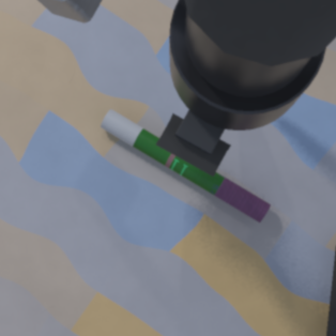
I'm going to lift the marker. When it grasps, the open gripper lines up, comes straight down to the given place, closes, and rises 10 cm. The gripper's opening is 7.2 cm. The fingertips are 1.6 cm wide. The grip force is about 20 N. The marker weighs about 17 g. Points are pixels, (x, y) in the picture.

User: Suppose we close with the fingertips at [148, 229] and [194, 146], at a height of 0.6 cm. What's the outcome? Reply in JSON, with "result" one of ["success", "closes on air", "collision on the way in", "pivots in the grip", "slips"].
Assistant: {"result": "success"}
